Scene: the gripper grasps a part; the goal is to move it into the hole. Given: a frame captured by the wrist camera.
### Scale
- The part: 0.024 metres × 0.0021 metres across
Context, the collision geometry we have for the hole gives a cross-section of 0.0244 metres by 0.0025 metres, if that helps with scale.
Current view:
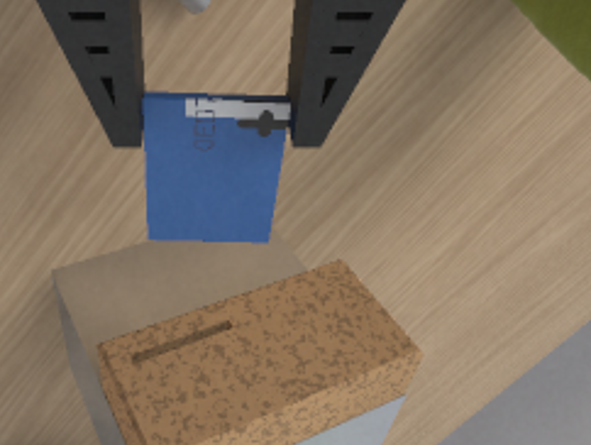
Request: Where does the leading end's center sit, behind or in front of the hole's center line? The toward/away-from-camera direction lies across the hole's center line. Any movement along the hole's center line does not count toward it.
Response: Behind
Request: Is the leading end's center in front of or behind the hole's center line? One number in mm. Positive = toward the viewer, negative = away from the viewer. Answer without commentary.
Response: -6.1
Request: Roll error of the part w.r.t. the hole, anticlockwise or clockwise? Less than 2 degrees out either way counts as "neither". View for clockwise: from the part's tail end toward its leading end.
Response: Clockwise
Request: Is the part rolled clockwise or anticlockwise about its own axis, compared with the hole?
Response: Clockwise
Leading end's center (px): (208, 238)
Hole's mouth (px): (182, 341)
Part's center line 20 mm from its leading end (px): (213, 156)
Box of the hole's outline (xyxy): [129, 320, 233, 364]
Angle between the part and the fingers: 4.5 degrees
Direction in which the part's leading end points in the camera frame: [-0.03, 0.69, 0.73]
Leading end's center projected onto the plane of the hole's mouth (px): (202, 320)
